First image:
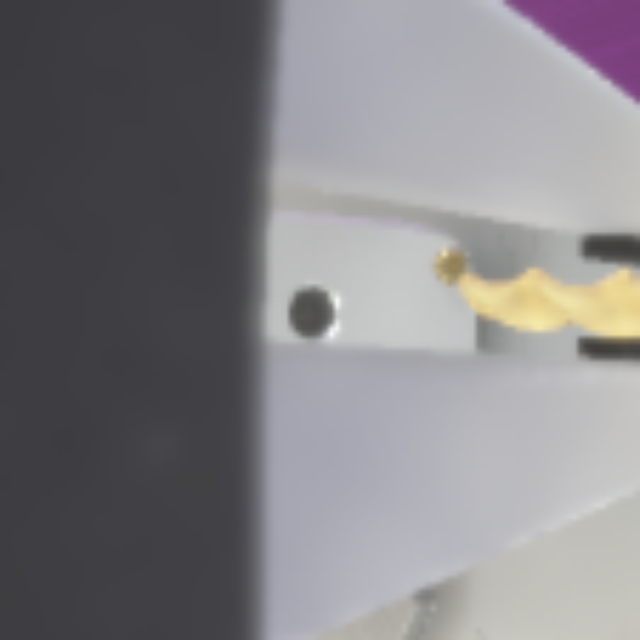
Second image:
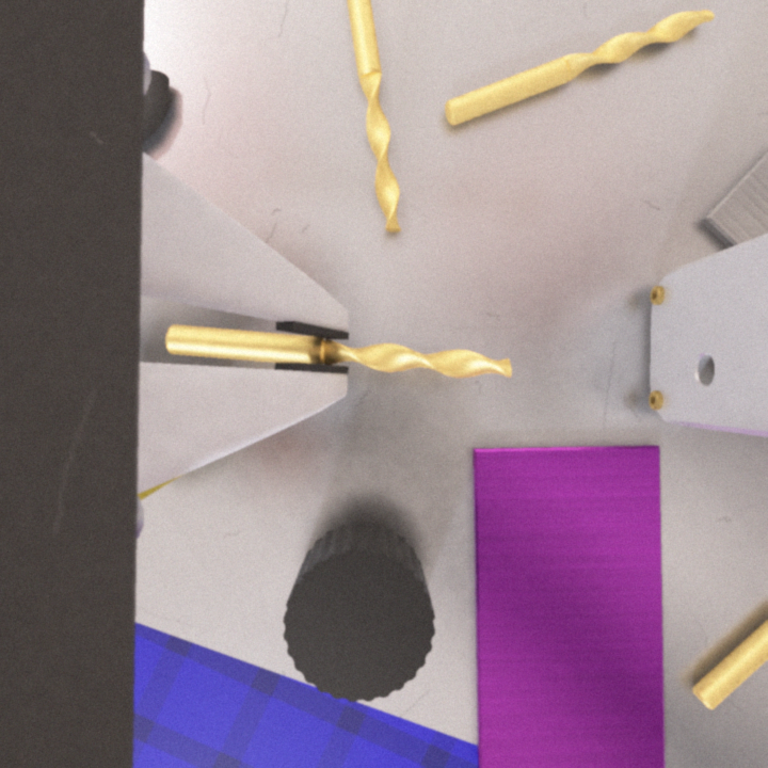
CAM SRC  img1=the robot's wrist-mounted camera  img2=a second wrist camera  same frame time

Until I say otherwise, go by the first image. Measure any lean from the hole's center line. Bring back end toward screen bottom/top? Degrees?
Toward screen top, 4°
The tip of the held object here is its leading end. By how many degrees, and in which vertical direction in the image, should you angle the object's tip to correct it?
4° down
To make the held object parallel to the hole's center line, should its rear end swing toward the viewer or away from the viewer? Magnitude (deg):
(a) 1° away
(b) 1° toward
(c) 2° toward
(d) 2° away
d
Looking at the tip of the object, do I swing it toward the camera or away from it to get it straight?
Toward
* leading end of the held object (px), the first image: [479, 296]
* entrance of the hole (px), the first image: [314, 313]
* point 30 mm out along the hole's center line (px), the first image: [432, 303]
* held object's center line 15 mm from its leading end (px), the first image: [560, 300]
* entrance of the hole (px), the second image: [704, 370]
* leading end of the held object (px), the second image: [508, 368]
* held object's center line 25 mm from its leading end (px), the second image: [387, 357]
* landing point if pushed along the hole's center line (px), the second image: [706, 371]
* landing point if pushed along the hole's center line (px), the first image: [308, 311]
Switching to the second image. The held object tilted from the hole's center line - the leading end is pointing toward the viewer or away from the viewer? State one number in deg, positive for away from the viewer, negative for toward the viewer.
1
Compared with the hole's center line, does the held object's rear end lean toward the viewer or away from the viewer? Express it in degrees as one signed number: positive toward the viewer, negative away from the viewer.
1
